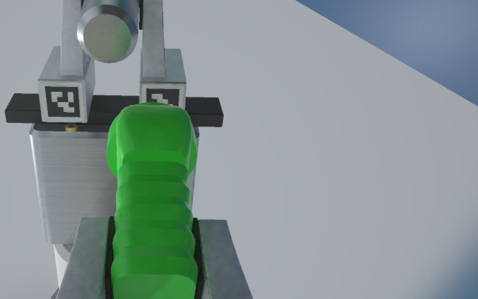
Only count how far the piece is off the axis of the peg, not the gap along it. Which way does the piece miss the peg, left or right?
right

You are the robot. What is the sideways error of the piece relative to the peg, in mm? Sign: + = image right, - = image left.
+14.9 mm

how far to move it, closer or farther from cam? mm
closer, 18.5 mm

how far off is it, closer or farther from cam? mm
farther, 18.5 mm

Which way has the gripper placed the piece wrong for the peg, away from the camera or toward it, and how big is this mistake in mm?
Away from the camera, 18.5 mm.
